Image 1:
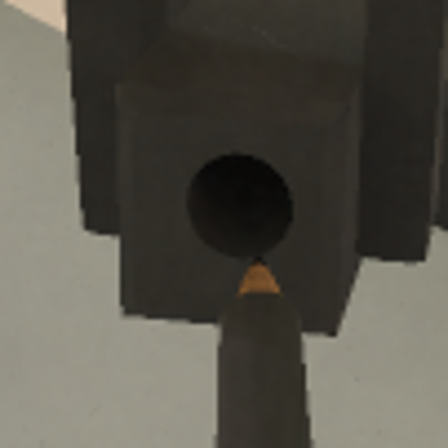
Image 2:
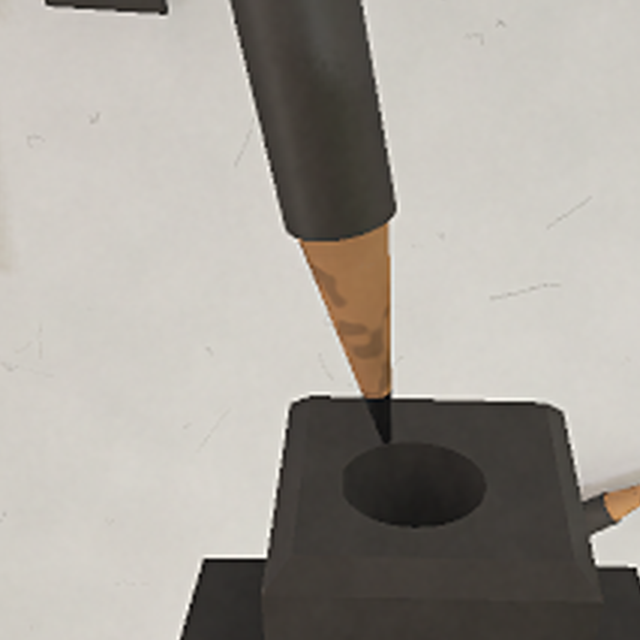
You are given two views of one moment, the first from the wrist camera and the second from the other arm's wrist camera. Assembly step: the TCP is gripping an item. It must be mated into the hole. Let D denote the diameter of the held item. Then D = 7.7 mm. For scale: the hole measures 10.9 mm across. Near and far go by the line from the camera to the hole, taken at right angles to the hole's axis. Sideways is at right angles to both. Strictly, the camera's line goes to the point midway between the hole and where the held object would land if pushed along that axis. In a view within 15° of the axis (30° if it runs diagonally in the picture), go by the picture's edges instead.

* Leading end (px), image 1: (258, 259)
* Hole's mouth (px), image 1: (239, 207)
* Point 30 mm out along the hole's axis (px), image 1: (174, 324)
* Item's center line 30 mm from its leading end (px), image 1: (261, 382)
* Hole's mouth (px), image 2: (413, 482)
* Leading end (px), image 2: (386, 440)
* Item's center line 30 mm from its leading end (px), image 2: (302, 27)
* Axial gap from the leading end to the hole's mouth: 0.2 mm
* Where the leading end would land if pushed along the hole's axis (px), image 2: (386, 442)
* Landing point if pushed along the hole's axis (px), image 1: (258, 258)
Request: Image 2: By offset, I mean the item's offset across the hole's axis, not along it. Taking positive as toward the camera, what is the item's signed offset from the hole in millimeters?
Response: -5.3 mm
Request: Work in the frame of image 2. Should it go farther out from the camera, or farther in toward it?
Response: Farther in toward the camera, 5.3 mm.
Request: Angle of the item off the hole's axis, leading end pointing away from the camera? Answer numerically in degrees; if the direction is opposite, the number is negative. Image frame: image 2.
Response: 1
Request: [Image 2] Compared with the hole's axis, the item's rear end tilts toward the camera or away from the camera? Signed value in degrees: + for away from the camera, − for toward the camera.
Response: -1
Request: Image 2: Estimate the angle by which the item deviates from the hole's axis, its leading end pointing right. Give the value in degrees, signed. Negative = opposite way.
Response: 11
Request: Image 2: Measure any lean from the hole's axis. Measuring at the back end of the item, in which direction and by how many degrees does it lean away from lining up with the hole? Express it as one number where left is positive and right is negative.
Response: +11°
